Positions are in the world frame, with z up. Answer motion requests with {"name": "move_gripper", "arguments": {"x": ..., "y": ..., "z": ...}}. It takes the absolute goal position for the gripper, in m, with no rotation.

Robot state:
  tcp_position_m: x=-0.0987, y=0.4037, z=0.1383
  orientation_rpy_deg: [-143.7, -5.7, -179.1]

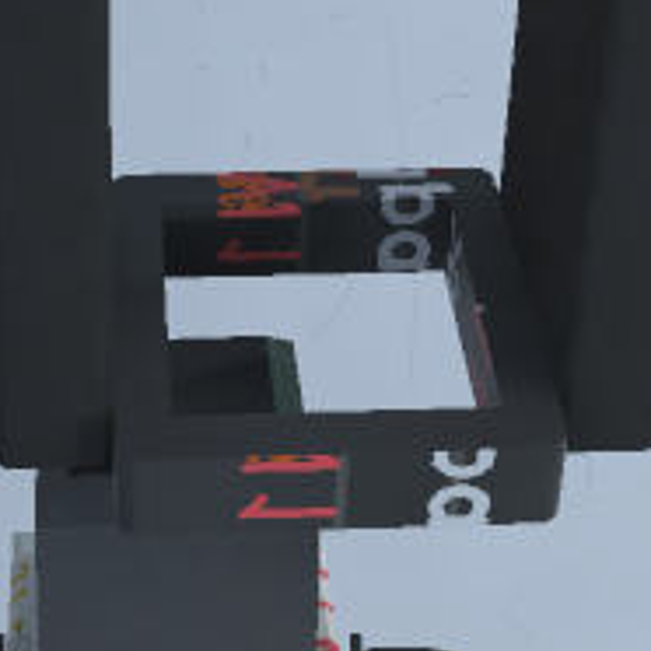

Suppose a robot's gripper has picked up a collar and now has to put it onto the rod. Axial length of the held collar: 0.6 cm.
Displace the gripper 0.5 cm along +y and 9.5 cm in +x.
{"name": "move_gripper", "arguments": {"x": -0.0037, "y": 0.4087, "z": 0.1383}}
